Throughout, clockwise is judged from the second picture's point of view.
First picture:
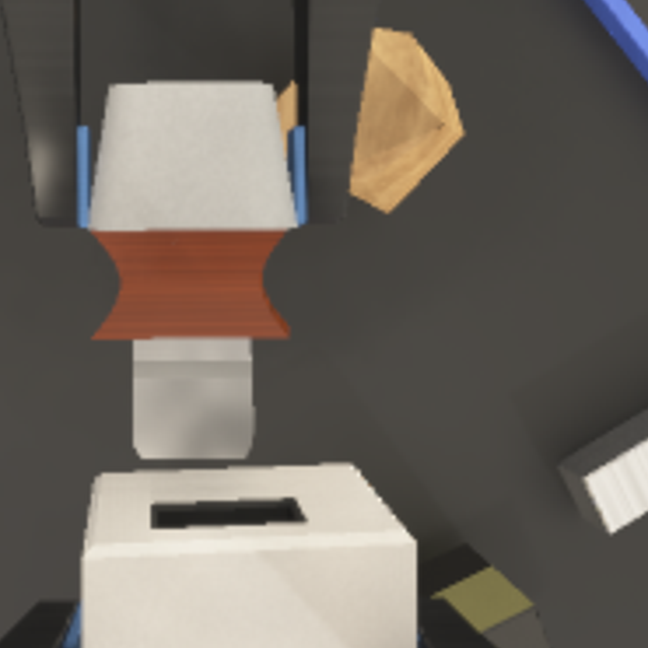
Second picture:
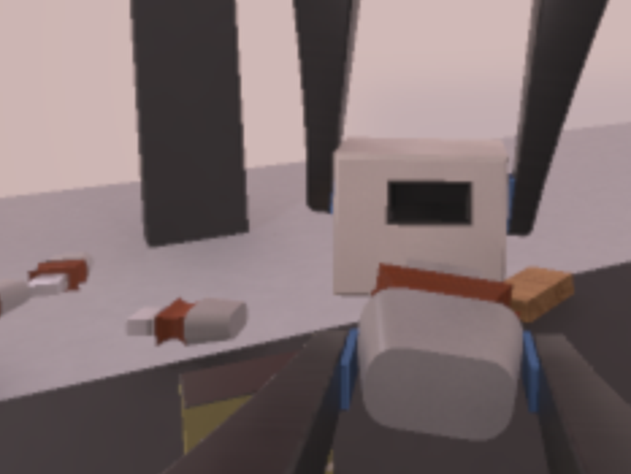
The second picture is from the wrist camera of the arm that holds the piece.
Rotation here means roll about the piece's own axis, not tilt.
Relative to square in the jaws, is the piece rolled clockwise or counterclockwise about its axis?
Clockwise
